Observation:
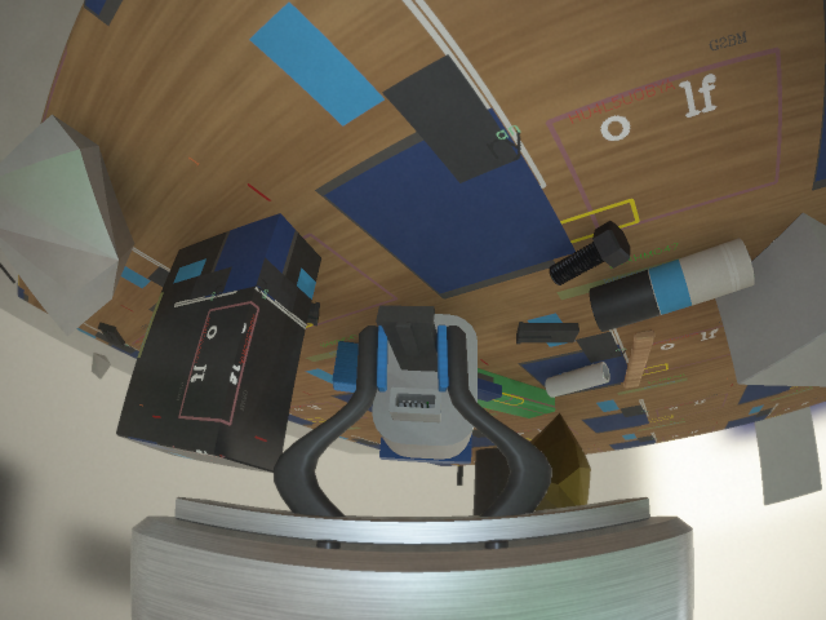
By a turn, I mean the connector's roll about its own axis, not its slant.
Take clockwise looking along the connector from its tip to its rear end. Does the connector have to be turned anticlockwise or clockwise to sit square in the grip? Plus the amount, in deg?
8.0 degrees clockwise
